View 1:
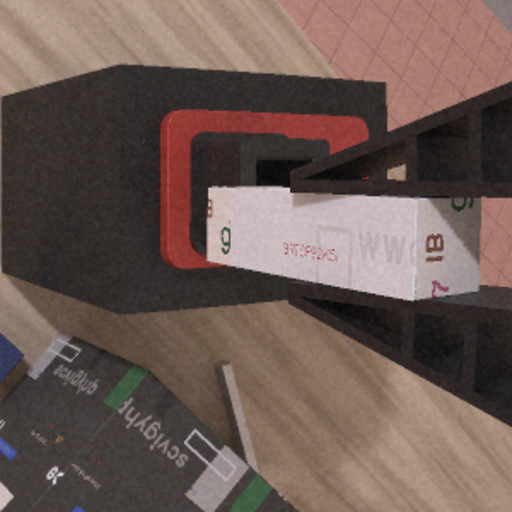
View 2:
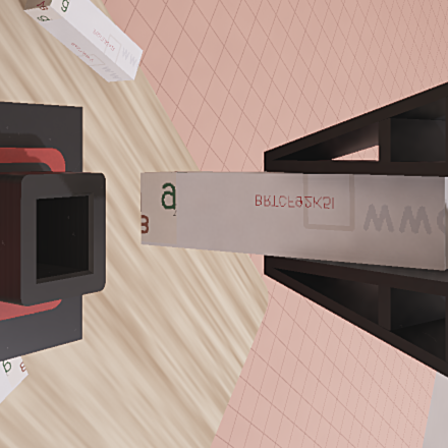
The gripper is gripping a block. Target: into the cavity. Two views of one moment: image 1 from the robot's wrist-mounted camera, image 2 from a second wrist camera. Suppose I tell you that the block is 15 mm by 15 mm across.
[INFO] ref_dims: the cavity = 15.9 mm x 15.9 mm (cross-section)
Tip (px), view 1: (238, 223)
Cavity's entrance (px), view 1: (287, 194)
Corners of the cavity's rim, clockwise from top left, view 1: (258, 159), (314, 159), (314, 227), (258, 230)
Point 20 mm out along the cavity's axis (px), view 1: (343, 196)
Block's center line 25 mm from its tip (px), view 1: (311, 231)
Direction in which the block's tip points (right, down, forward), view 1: [-0.39, -0.01, 0.92]
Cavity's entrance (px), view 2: (66, 236)
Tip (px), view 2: (161, 206)
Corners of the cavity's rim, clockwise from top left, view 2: (38, 199), (91, 195), (91, 270), (38, 279)
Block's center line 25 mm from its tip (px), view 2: (266, 211)
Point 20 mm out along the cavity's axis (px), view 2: (144, 244)
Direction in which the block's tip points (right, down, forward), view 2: [-0.75, 0.01, 0.67]
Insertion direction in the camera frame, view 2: [-0.75, 0.00, 0.67]
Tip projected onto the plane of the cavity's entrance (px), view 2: (125, 204)
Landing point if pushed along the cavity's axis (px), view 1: (213, 220)
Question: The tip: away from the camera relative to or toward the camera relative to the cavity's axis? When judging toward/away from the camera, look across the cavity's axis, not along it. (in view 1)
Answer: Toward
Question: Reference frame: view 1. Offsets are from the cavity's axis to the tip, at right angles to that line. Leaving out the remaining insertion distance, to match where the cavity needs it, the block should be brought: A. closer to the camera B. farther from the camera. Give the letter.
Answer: B
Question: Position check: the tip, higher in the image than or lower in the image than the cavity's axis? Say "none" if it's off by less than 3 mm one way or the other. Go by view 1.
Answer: Lower
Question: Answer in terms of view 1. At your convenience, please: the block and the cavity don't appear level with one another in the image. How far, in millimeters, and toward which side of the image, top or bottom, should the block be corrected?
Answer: Toward the top, 6.9 mm
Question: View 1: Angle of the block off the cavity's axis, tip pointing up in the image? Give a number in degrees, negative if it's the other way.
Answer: 1
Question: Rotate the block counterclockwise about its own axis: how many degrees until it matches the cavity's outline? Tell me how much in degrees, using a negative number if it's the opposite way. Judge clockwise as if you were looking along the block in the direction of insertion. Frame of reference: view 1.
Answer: 0
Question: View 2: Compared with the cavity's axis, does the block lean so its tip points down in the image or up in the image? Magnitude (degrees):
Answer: Down, 1°
